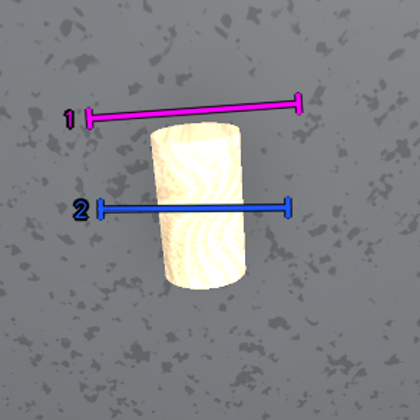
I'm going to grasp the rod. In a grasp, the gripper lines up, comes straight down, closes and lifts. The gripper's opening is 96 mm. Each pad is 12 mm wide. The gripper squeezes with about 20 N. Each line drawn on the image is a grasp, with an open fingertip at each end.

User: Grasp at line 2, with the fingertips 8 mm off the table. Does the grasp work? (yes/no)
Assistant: yes
